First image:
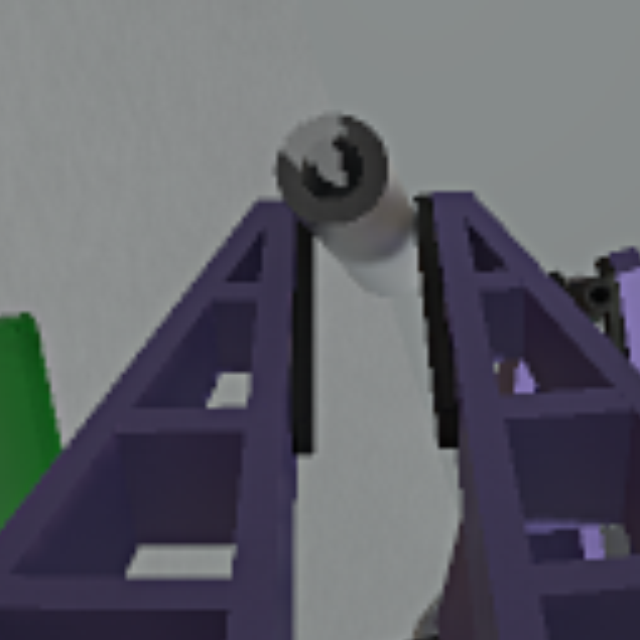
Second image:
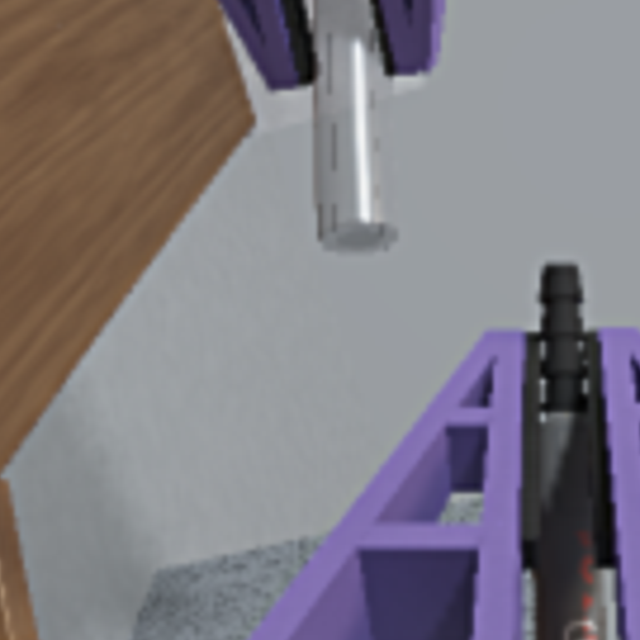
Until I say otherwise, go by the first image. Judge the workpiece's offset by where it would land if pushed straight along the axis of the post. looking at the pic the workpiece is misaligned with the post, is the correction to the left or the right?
to the right

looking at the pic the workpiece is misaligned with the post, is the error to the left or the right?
to the left

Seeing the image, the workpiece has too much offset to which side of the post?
The left

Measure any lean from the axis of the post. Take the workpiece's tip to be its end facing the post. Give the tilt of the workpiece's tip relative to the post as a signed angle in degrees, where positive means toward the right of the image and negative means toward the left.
+6.8°

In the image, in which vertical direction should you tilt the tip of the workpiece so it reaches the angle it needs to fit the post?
Up

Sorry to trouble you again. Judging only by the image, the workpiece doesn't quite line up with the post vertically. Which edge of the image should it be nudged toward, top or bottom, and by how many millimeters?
Bottom, 4.2 mm
